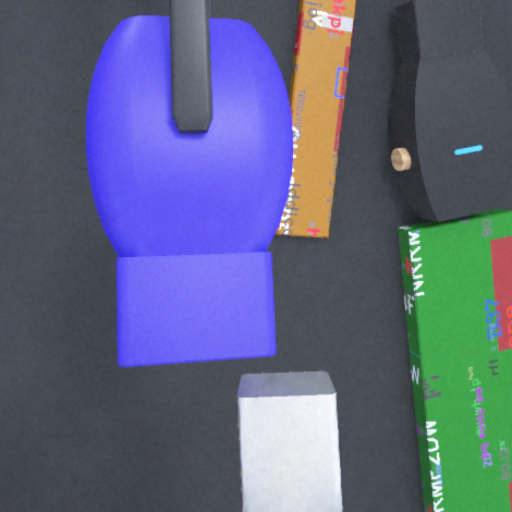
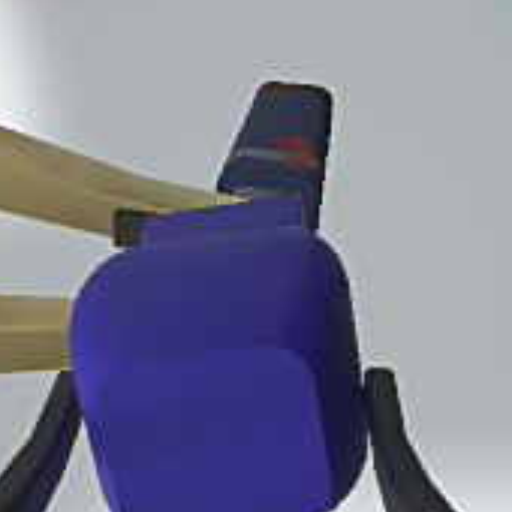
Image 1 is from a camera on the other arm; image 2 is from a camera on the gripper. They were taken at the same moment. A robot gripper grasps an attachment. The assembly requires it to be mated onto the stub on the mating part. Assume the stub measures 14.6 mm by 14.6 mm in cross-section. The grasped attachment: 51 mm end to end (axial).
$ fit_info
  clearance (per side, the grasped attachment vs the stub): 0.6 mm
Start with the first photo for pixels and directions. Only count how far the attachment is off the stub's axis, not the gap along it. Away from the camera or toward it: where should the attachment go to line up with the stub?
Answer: Toward it
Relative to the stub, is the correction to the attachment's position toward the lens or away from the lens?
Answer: Toward the lens
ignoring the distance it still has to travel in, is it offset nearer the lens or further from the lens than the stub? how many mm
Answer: further from the lens, 1.5 mm
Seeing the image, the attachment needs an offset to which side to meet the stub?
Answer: The right
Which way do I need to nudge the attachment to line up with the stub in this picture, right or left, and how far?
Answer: Right, 14.6 mm
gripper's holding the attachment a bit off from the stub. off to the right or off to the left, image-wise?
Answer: to the left
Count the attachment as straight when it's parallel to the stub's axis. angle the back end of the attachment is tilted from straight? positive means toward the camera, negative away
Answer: -3.5°
